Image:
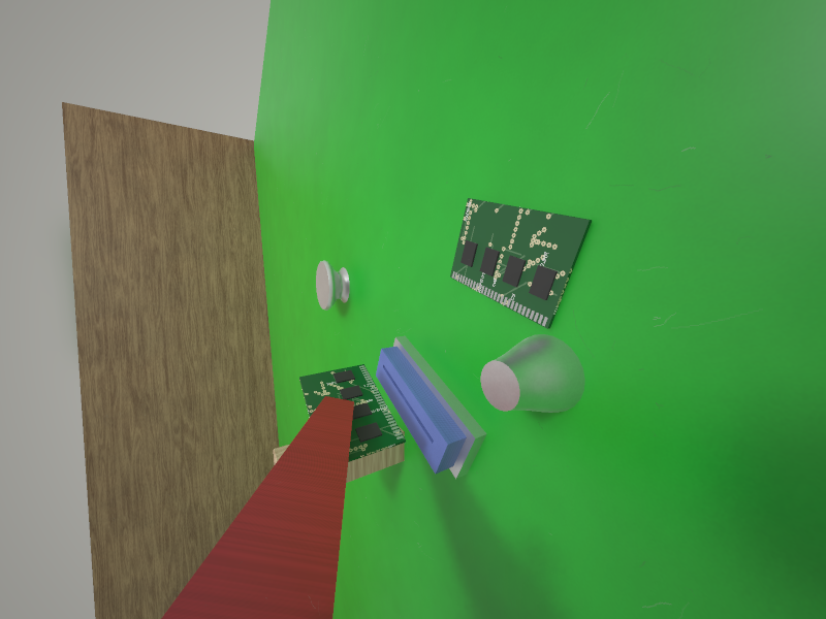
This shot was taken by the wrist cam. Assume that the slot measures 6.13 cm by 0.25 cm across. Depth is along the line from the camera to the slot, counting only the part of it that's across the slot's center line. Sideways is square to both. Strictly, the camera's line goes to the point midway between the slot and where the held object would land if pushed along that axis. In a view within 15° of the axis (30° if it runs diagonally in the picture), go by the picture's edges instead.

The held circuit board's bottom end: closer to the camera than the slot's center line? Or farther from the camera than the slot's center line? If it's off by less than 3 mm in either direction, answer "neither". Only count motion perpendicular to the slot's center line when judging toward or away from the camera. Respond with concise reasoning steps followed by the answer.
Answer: Leading end at [382, 397], slot at [404, 399]
Gap along the axis ≈ 13.5 mm
Pushed straight in, it lands at [402, 392]
Its miss has a component of 0.6 px farther from the camera
Scale that way ≈ 0.8 px/mm
Offset = 0.6 / 0.8 = 0.7 mm
So: neither

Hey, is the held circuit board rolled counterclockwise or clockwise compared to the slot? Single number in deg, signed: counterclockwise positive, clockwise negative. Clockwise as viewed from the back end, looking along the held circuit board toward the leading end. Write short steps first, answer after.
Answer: Across its leading end, its midline runs from [364, 365] to [405, 439]
Matched to the slot, that would run from [364, 364] to [404, 440]
So it's rolled about 2° counterclockwise
So: 2

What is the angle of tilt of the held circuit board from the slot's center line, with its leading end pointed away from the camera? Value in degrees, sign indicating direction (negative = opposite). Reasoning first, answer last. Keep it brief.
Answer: Leading end at [382, 397]
30 mm back along its center line: [329, 411]
If it were straight, that would be at [329, 410]
The difference has a component of 1.1 px farther from the camera
At about 0.5 px/mm, that's 1.1 / 0.5 = 2.2 mm
Its back end leans asin(2.2 / 30) = 4° that way, so its leading end points closer to the camera
So: -4
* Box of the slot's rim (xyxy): [382, 364, 433, 443]
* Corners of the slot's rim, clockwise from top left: [383, 364], [433, 440], [432, 443], [382, 367]
